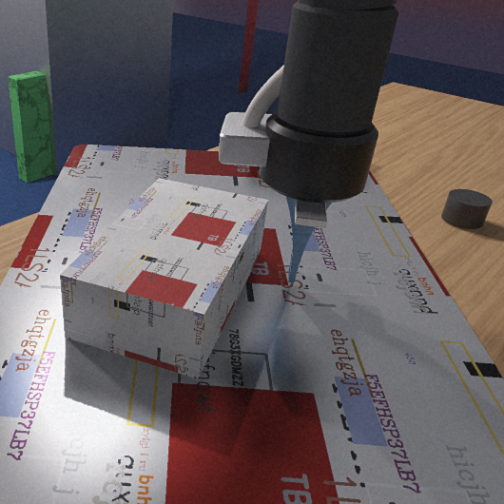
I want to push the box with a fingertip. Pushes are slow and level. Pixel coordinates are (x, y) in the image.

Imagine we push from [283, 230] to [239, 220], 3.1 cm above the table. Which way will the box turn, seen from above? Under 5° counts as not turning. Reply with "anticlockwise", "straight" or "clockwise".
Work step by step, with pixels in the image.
In the image, it goes mostly left.
The center of mass is at [175, 262].
The push's line passes above the center of mass.
Pushing left, above the center of mass, turns it counterclockwise.
Answer: anticlockwise
